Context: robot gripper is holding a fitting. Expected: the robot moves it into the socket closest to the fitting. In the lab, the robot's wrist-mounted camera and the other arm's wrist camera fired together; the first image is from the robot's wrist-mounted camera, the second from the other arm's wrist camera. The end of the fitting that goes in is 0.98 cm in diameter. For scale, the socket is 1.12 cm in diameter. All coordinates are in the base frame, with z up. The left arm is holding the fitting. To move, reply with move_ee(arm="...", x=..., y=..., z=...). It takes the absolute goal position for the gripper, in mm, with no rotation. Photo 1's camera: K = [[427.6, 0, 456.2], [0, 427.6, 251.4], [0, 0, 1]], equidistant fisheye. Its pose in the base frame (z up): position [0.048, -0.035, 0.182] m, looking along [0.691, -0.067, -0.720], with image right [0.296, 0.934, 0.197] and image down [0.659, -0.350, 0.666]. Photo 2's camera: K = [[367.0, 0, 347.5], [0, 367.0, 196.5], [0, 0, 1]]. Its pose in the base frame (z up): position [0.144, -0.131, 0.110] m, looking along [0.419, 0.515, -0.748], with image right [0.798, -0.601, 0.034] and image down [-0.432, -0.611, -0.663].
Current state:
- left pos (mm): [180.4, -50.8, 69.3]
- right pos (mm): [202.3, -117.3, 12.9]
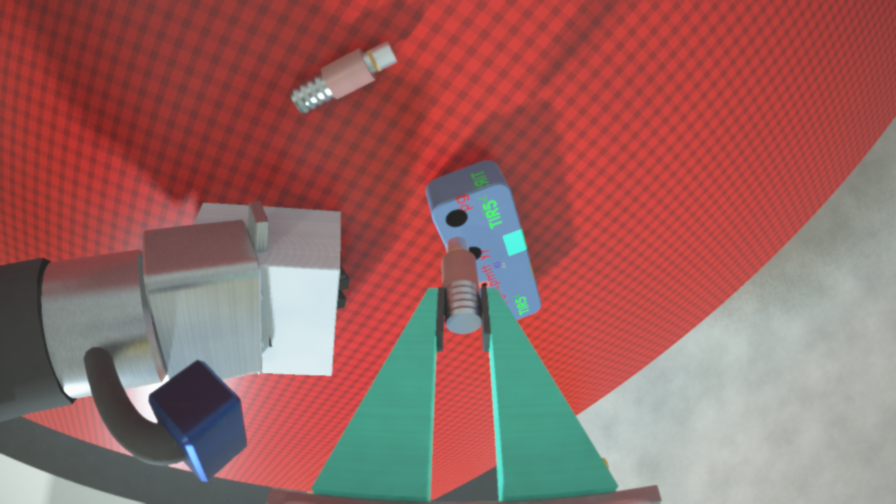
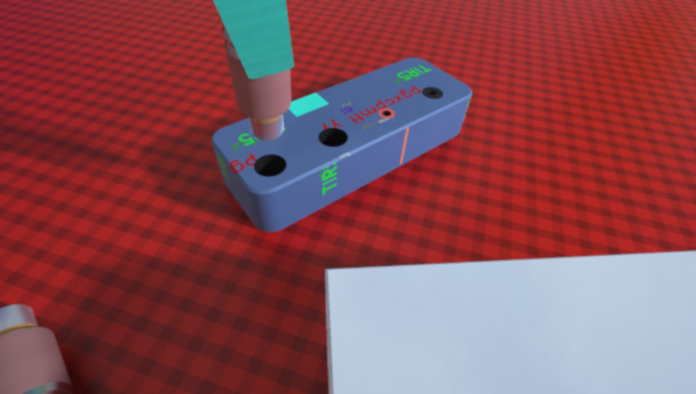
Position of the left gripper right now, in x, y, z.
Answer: [180.4, -50.8, 69.3]

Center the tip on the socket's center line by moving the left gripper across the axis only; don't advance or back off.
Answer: move_ee(arm="left", x=180.8, y=-47.4, z=69.3)

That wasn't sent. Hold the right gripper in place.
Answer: move_ee(arm="right", x=202.3, y=-117.3, z=12.9)
